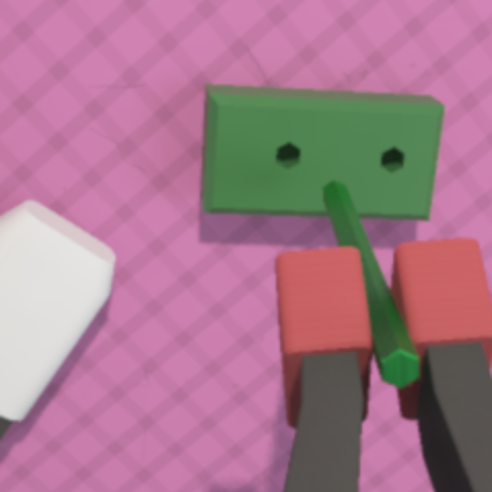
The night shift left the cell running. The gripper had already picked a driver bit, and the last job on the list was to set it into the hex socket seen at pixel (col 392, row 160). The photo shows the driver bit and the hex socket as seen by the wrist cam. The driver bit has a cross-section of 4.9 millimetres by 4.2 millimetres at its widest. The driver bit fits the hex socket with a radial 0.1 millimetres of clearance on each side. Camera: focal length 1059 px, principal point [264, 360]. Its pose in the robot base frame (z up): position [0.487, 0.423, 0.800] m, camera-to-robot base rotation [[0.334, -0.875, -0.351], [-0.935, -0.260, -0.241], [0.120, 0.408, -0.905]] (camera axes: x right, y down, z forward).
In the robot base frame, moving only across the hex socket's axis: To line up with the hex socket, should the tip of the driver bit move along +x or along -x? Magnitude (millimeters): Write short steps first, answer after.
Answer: Move right ≈ 12.7 mm, along [0.34, -0.94, 0.00]
Move down in the image ≈ -3.4 mm, along [-0.94, -0.34, 0.00]
x: 12.7 × 0.34 + -3.4 × -0.94 = 7.5 mm
So: 7.5 mm +x
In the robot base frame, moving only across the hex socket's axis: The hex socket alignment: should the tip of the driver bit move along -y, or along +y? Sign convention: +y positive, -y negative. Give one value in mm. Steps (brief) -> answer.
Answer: Move right ≈ 12.7 mm, along [0.34, -0.94, 0.00]
Move down in the image ≈ -3.4 mm, along [-0.94, -0.34, 0.00]
y: 12.7 × -0.94 + -3.4 × -0.34 = -10.8 mm
So: -10.8
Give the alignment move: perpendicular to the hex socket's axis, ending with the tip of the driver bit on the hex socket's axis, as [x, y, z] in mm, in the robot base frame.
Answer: [7.5, -10.8, 0.0]
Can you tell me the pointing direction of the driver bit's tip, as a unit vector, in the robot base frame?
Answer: [0.01, -0.09, -1.00]
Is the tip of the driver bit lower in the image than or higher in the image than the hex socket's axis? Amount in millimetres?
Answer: 3.4 mm lower
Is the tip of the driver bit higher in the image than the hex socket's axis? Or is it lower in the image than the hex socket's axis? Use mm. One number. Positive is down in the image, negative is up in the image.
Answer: 3.4
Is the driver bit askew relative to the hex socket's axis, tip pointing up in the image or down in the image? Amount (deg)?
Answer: 1 degree down
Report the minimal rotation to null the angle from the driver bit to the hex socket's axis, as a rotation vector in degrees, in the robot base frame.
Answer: [5, 0, 0]
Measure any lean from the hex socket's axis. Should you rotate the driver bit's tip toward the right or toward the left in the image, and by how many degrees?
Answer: Toward the left, 5°
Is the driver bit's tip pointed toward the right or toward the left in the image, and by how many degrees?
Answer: Toward the right, 5°
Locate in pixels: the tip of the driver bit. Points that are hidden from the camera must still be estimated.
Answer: [334, 192]
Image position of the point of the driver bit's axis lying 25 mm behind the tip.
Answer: [348, 230]
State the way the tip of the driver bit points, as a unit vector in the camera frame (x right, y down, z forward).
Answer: [-0.03, -0.39, 0.92]
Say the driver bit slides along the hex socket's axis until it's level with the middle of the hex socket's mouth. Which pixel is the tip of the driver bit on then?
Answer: [325, 179]
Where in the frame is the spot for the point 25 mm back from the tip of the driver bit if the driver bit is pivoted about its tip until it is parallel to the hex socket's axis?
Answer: [362, 233]
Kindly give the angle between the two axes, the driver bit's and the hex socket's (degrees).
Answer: 5
